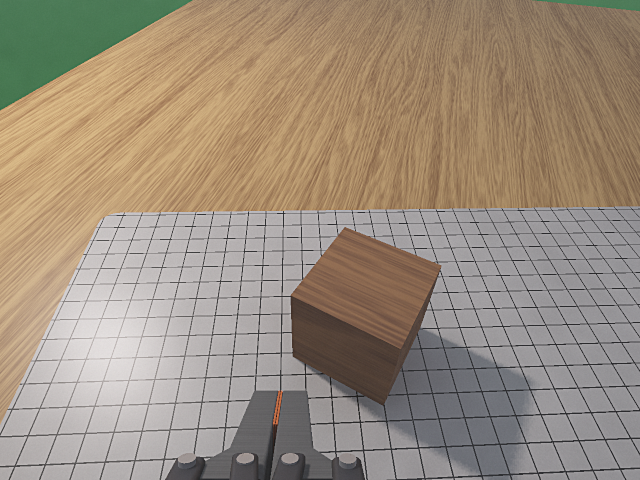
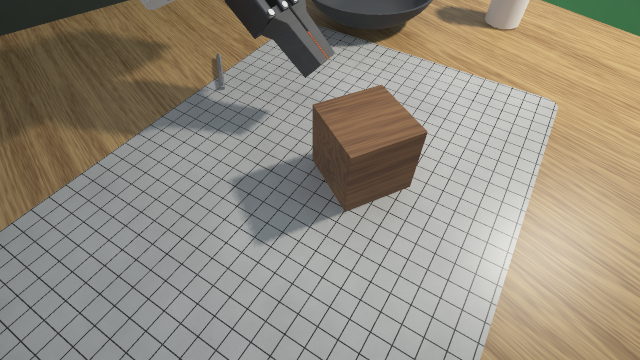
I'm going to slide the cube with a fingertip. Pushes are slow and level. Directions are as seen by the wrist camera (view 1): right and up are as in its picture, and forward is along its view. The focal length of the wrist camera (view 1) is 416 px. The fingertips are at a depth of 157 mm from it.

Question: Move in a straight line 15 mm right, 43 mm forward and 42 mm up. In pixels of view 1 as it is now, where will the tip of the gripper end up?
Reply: (319, 294)

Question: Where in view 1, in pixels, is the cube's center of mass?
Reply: (363, 313)

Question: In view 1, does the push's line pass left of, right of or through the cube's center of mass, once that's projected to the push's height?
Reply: Left of it

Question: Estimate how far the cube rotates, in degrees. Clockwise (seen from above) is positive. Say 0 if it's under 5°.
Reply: 20
